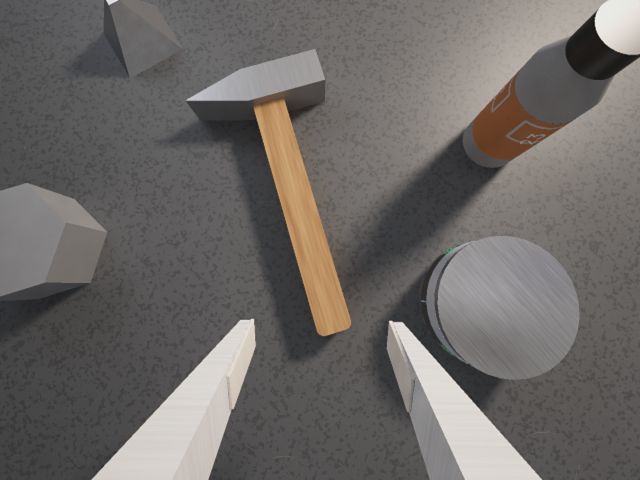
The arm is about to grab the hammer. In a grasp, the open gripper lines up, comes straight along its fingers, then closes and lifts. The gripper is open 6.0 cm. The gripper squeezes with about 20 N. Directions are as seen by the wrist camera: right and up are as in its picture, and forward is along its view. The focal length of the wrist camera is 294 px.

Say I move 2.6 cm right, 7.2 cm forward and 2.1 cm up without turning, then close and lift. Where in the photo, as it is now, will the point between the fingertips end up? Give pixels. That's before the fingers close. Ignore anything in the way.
(358, 269)

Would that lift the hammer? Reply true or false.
false
